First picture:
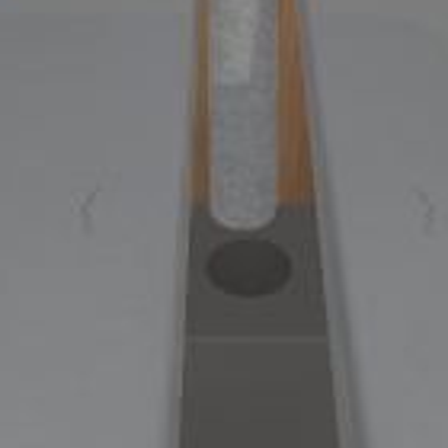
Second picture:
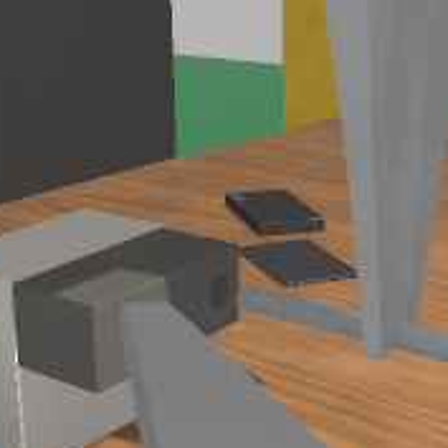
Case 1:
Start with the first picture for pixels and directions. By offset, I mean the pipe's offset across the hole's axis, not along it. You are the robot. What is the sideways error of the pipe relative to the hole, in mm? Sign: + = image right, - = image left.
-0.8 mm
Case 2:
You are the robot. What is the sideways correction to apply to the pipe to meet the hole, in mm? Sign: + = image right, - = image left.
+0.8 mm
